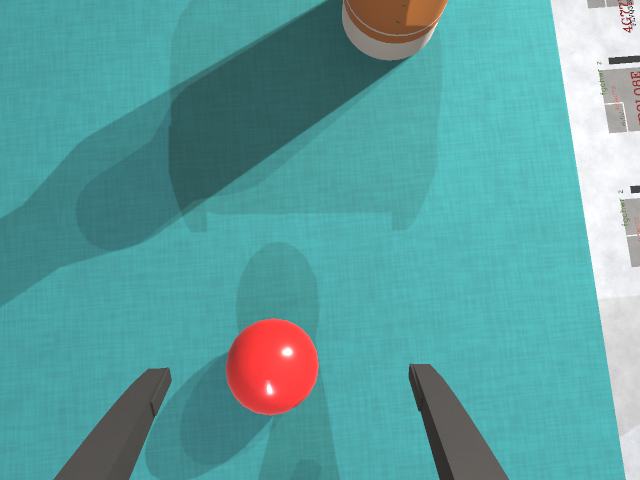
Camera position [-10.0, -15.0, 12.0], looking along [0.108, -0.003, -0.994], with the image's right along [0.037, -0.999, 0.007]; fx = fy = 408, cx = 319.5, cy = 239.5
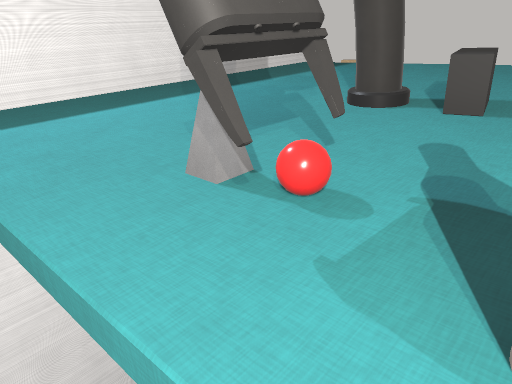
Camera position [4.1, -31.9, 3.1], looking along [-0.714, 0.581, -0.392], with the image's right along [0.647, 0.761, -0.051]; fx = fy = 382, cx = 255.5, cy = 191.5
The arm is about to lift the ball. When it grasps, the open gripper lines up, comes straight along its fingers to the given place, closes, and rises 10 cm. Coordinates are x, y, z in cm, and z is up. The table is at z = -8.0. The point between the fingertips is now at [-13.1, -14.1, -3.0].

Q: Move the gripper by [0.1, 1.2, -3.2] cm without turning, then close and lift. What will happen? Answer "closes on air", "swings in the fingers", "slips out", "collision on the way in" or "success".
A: success

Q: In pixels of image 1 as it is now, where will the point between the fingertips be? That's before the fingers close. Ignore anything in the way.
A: [268, 353]
